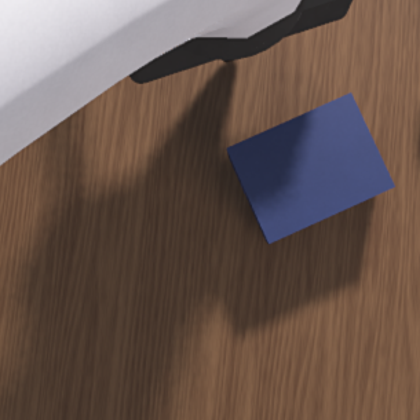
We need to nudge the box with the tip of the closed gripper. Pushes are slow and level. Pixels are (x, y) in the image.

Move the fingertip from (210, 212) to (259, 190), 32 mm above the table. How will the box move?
It slides along with almost no turn.
